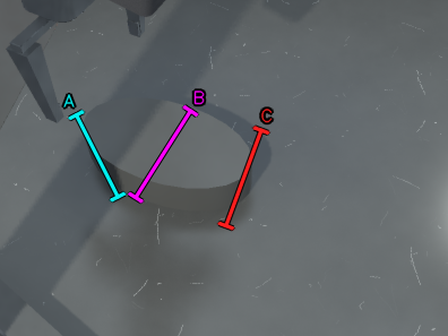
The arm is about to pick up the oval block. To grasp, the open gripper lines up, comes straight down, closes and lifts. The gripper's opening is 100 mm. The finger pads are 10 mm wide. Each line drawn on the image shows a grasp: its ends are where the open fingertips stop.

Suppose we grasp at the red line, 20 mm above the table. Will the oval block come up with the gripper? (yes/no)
no
